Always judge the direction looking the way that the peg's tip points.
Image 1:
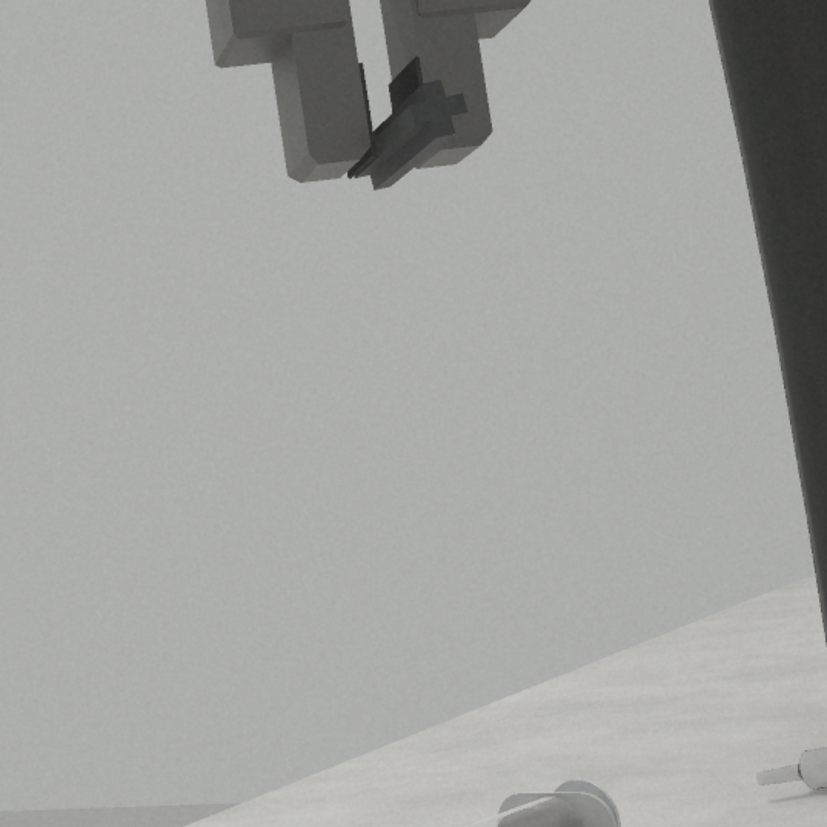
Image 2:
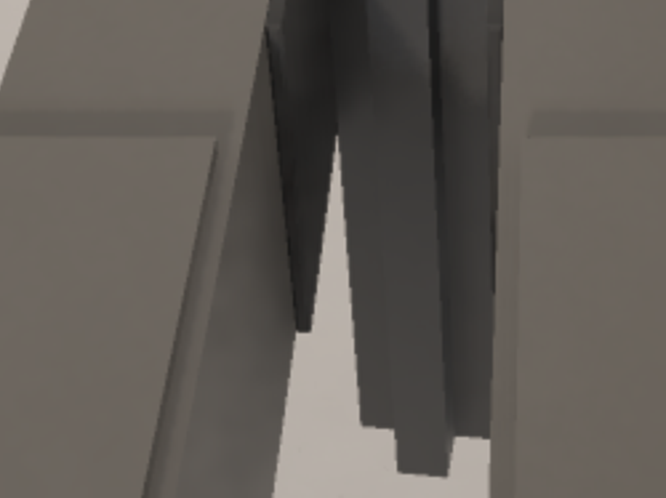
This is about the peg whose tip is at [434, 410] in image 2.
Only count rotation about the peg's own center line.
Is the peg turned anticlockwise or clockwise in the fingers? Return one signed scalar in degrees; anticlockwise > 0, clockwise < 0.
-6
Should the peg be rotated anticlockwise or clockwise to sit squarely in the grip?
Anticlockwise
